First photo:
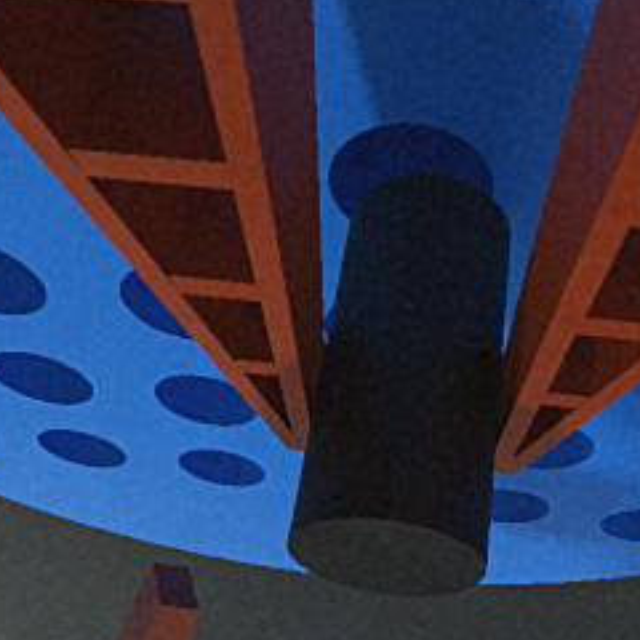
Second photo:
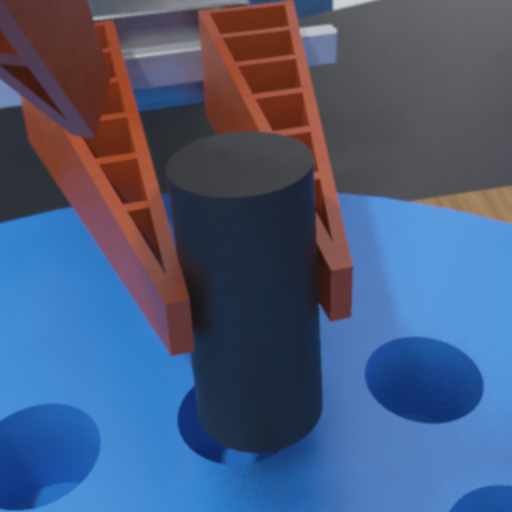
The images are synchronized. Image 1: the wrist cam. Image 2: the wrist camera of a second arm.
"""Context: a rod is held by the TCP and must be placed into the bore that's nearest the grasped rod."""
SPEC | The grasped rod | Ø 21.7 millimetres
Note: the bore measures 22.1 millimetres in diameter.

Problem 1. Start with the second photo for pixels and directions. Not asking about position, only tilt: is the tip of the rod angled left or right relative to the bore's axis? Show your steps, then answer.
Tip at (260, 403)
30 mm back along its center line: (248, 258)
If it were straight, that would be at (254, 264)
The difference has a component of 5.8 px left
At about 6.43 px/mm, that's 5.8 / 6.43 = 0.9 mm
Its back end leans asin(0.9 / 30) = 2° that way, so its tip points right
Answer: Right

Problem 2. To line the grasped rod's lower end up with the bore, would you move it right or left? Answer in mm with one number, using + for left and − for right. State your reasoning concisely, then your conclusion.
Tip at (260, 403), bore at (238, 413)
Gap along the axis ≈ 5.0 mm
Pushed straight in, it lands at (261, 423)
Its miss has a component of 22.1 px right
Scale that way ≈ 5.61 px/mm
Offset = 22.1 / 5.61 = 3.9 mm
Answer: 3.9

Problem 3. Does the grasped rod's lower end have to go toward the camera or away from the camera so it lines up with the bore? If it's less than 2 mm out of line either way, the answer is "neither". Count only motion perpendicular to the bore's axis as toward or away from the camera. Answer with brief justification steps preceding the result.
The second photo: tip at (260, 403), bore at (238, 413)
The first photo: tip at (429, 236), bore at (409, 187)
Let g be the gap along the axis, d the offset away from the second photo's camera, and s the offset to the right in the second photo
s ≈ 3.9 mm
In the second photo it looks 1.3 mm out along the axis: 0.67 g + 0.74 d - 0.02 s = 1.3
In the first photo it looks 5.9 mm out along the axis: 0.74 g - 0.67 d + 0.12 s = 5.9
Solving: g = 5.0 mm, d = -2.6 mm
Answer: Away

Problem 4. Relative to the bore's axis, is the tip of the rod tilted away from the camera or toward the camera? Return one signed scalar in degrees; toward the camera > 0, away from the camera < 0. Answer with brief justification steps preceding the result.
If it were straight, the rod would be seen about 43° from end-on
It's seen about 46° from end-on
Its back end leans 46 - 43 = 3° away from the camera, so its tip points toward the camera
Answer: 3
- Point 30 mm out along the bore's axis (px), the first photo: (385, 381)
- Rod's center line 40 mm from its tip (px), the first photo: (393, 502)
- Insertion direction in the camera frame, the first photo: [0.13, -0.90, 0.42]
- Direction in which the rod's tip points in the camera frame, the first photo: [0.15, -0.87, 0.47]
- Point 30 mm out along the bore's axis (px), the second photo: (230, 280)
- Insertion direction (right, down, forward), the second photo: [0.03, 0.88, 0.48]
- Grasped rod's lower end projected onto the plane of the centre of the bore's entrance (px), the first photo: (432, 207)

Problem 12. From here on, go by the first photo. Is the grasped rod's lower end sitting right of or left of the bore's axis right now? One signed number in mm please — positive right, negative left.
3.3

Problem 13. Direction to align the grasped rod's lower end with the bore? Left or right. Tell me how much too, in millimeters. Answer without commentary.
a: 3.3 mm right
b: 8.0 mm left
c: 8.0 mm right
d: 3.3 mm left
d

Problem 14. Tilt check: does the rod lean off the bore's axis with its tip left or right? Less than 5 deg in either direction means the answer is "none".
none

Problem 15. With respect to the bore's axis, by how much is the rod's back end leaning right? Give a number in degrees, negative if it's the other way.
-1
